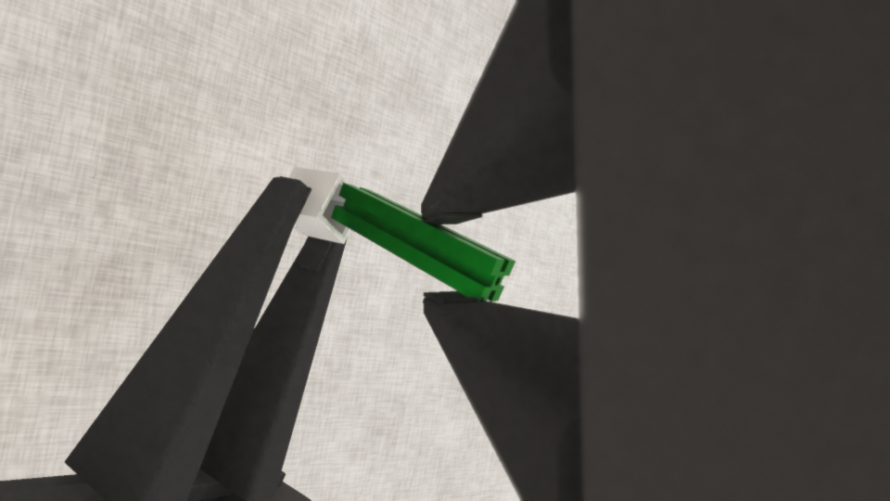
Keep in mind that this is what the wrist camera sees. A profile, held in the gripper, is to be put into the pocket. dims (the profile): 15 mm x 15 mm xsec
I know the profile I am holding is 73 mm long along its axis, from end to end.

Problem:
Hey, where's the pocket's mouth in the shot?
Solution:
(342, 209)
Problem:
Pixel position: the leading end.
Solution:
(350, 203)
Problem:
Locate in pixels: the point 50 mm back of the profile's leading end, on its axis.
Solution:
(444, 252)
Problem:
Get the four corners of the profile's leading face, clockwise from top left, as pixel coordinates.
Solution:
(343, 182), (369, 189), (357, 222), (330, 217)
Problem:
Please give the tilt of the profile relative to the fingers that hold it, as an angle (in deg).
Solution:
47 degrees
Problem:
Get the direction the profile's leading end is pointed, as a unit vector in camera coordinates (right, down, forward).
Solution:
[-0.76, -0.41, 0.50]
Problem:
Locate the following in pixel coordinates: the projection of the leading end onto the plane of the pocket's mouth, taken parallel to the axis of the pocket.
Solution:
(344, 202)
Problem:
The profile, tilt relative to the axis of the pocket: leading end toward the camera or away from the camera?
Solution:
Away
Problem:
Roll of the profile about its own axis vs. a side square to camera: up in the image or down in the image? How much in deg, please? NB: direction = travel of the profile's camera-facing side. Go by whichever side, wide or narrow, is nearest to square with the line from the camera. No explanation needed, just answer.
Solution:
Down, 11 degrees
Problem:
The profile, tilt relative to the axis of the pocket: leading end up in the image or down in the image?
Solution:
Up
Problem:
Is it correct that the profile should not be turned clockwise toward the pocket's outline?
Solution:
No
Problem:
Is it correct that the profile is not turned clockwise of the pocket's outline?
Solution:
Yes
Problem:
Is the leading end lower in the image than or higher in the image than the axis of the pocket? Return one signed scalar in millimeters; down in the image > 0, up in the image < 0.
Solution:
-3.2
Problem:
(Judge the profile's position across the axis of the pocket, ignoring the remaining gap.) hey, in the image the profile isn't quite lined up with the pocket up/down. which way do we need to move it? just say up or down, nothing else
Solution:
down
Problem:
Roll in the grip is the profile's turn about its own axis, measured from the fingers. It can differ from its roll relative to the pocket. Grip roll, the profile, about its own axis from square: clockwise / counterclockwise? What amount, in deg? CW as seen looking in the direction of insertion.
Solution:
Clockwise, 3 degrees
